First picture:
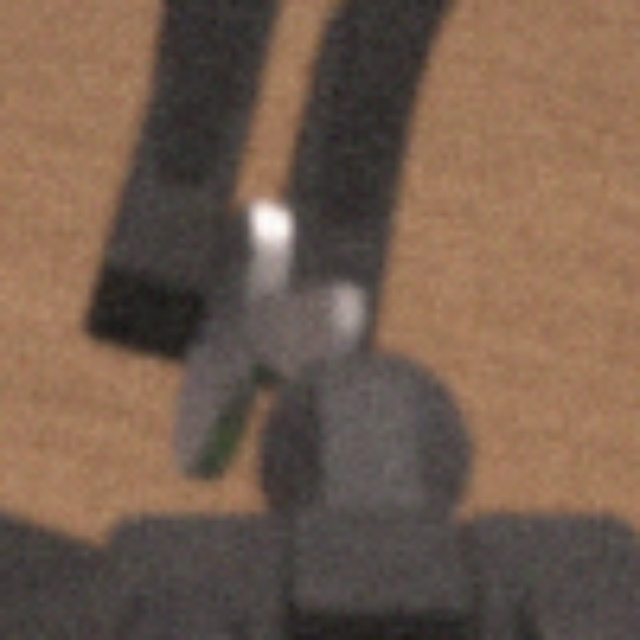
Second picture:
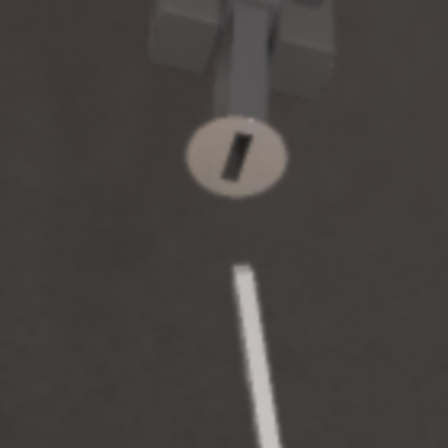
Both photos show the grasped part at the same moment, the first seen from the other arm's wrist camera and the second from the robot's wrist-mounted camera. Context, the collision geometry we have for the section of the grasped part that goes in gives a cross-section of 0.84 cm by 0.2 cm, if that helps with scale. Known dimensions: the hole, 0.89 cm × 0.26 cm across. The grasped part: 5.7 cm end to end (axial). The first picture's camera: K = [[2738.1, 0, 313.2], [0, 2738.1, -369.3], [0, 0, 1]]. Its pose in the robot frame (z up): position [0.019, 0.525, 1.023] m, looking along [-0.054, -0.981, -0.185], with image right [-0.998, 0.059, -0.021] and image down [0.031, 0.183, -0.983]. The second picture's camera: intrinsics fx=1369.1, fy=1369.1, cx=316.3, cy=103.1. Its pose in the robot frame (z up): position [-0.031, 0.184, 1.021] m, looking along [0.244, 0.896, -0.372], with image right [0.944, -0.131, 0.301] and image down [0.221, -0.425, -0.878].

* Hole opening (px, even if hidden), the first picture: (364, 457)
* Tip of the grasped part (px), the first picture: (344, 344)
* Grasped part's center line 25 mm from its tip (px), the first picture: (274, 342)
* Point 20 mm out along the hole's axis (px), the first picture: (359, 374)
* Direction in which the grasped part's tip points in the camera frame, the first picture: [0.22, -0.24, -0.95]
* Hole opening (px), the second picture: (236, 157)
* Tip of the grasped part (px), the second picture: (240, 270)
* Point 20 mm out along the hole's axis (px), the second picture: (232, 247)
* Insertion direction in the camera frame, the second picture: [-0.02, -0.57, 0.82]
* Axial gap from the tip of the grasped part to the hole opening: 25.2 mm
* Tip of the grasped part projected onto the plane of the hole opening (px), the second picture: (244, 154)
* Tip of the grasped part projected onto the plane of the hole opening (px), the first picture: (349, 444)

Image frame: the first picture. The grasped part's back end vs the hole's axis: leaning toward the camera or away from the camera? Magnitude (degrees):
Away, 14 degrees

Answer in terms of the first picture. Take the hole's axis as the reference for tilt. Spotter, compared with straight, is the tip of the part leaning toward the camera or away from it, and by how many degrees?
Toward the camera, 14°

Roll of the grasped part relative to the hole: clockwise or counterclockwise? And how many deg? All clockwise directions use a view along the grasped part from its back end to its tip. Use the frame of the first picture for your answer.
Counterclockwise, 15 degrees

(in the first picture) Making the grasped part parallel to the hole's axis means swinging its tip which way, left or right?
Left

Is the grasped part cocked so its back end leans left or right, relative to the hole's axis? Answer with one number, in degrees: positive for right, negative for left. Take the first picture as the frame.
-14

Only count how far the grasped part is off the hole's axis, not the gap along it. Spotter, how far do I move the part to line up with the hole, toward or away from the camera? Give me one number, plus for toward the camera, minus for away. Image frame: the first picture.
-0.9 mm

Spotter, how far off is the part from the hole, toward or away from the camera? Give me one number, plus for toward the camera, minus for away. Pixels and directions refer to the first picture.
+0.9 mm
